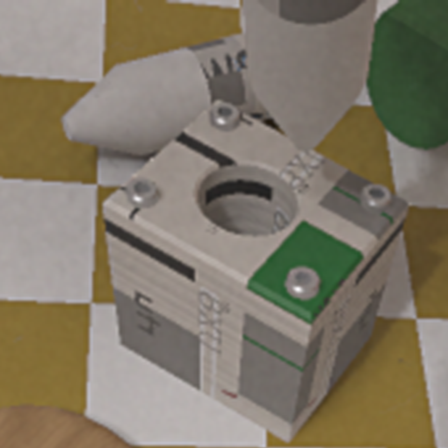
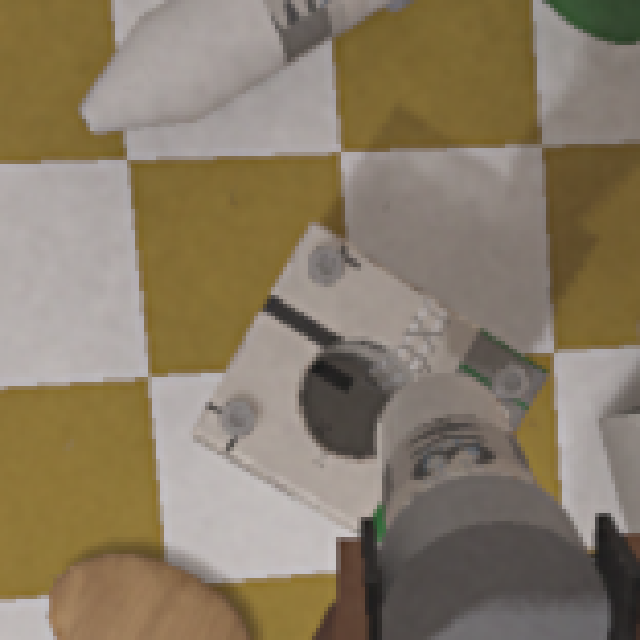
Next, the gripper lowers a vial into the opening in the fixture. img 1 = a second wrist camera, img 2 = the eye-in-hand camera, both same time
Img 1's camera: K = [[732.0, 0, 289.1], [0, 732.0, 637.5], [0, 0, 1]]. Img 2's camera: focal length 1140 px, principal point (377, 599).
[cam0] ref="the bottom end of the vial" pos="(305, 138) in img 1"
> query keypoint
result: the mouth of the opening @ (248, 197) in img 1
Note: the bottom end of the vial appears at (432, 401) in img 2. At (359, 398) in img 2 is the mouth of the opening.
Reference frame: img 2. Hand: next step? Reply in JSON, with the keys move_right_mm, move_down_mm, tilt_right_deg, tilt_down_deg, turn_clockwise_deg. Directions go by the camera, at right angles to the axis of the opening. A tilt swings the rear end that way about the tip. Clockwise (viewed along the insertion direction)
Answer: {"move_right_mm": -9.5, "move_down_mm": -1.3, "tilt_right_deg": 6, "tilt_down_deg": -22, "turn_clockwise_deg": 0}
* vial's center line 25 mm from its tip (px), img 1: (309, 21)
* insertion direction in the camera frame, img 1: [-0.12, 0.37, 0.92]
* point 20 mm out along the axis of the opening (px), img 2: (378, 388)
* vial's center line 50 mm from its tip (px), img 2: (468, 532)
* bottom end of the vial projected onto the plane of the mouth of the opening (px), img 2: (415, 407)
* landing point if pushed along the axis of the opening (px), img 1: (295, 207)
